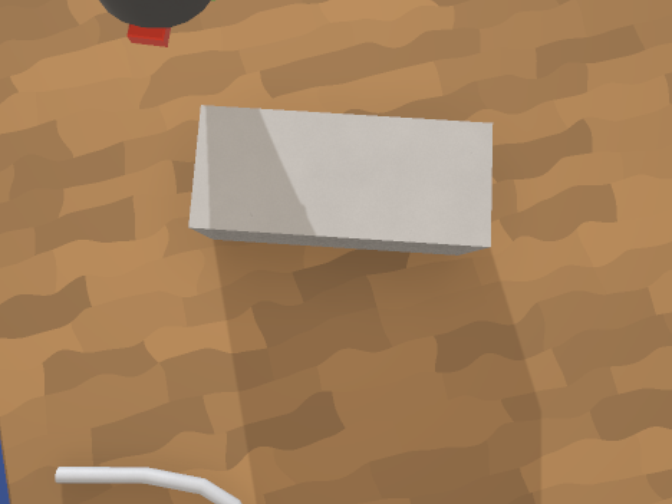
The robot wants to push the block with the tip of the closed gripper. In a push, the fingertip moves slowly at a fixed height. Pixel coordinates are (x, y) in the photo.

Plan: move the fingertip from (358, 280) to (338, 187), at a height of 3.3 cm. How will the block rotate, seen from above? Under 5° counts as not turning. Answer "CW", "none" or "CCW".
none
